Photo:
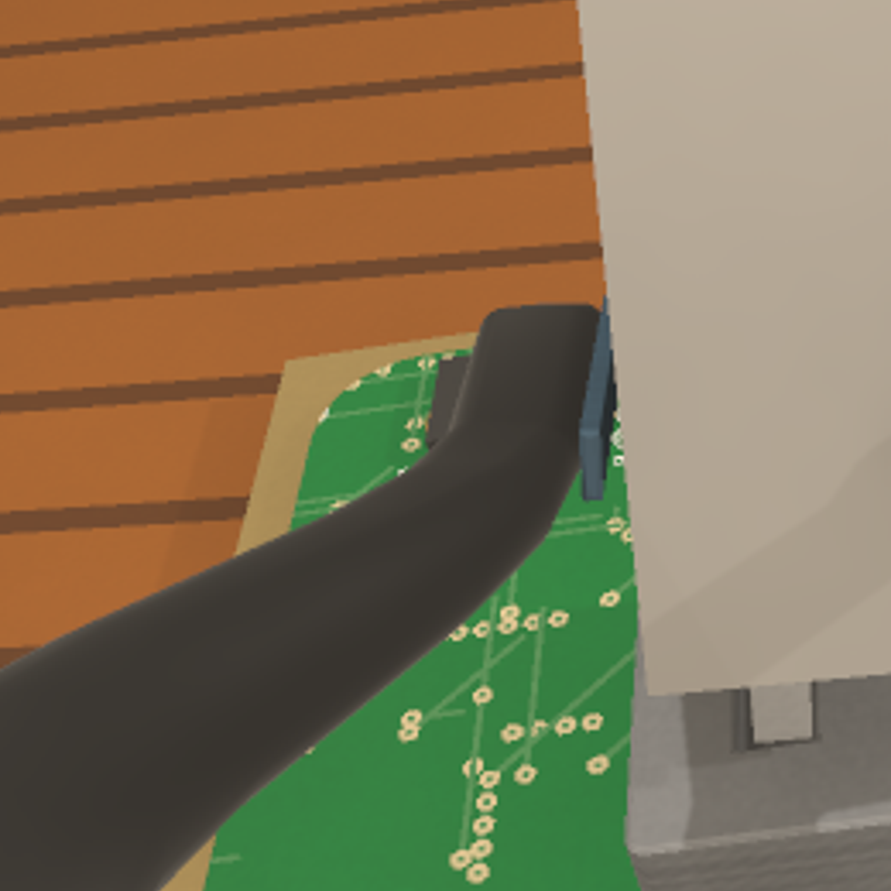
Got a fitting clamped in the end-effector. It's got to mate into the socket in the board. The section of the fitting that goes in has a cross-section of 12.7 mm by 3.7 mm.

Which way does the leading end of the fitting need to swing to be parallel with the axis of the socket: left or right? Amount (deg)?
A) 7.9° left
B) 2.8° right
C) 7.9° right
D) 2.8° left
C

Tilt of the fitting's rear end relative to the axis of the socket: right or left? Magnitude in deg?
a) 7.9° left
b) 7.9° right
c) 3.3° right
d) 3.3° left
b

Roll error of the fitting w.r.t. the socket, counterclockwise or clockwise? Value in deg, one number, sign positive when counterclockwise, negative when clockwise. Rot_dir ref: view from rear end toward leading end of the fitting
+4.3

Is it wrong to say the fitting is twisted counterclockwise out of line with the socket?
No

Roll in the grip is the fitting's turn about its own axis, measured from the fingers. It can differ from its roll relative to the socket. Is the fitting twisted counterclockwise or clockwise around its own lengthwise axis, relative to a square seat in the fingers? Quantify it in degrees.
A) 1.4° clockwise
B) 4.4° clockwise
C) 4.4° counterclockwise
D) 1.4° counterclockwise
C

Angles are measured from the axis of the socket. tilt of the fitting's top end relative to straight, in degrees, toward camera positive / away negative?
+2.6°

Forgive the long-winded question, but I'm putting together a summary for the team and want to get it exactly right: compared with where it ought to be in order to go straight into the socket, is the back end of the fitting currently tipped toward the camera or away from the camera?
Toward

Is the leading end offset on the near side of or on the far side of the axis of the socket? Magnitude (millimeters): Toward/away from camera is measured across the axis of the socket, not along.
Near side, 2.9 mm

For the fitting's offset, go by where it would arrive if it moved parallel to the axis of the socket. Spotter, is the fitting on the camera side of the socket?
Yes

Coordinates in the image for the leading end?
(775, 667)

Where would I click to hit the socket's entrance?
(773, 659)

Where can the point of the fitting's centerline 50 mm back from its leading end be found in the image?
(740, 36)

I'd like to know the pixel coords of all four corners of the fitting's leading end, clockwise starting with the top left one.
(742, 601), (794, 596), (811, 737), (755, 742)

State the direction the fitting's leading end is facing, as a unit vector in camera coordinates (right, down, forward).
[0.04, 0.84, 0.55]

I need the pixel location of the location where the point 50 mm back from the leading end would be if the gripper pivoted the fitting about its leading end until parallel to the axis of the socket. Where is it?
(609, 39)

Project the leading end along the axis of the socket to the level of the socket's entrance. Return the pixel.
(781, 691)
